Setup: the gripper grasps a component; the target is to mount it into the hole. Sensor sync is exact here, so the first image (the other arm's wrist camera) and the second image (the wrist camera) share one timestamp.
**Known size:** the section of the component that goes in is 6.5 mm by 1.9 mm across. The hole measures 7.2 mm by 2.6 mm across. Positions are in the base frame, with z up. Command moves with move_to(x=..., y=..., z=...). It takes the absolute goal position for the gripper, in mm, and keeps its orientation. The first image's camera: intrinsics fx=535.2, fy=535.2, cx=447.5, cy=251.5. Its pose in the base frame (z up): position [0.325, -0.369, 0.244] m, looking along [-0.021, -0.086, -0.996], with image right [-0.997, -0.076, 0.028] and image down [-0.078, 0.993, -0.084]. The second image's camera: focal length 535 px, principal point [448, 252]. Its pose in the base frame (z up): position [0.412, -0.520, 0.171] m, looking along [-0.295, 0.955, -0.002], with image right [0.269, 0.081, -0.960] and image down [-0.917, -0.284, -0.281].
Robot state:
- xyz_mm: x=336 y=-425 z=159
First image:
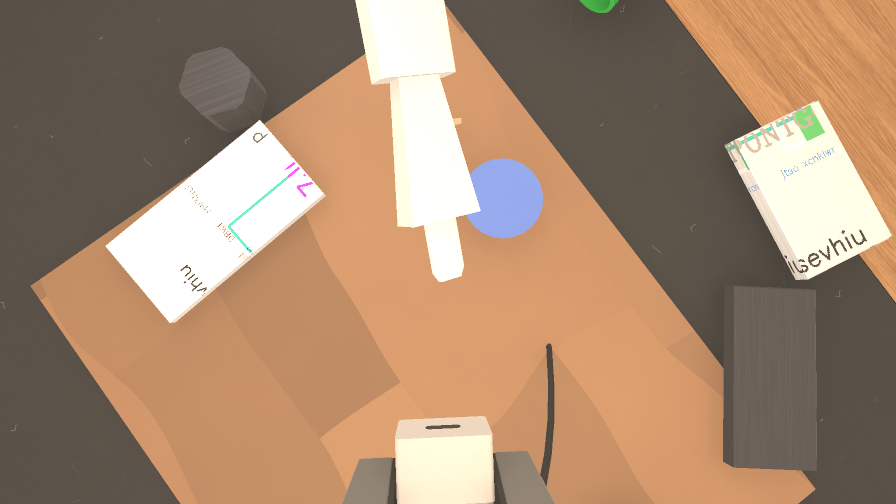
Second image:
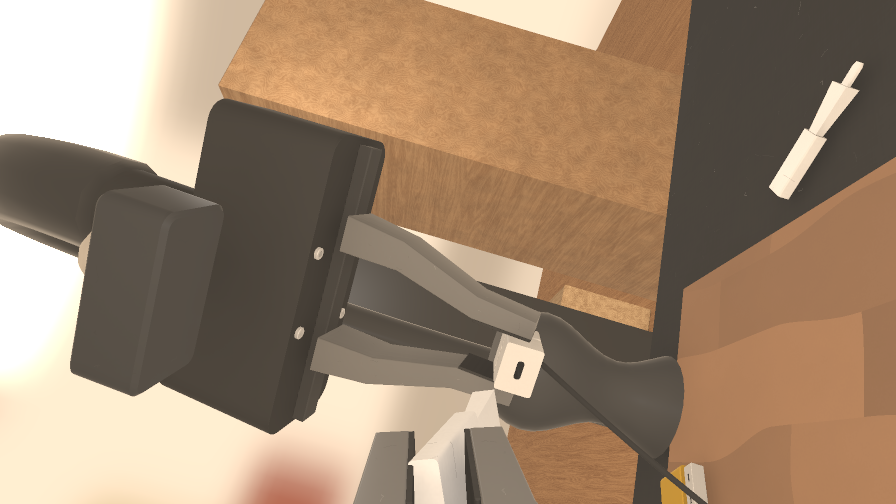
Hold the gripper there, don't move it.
move_to(x=336, y=-425, z=159)
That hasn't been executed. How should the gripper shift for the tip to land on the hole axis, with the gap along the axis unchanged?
move_to(x=338, y=-425, z=150)
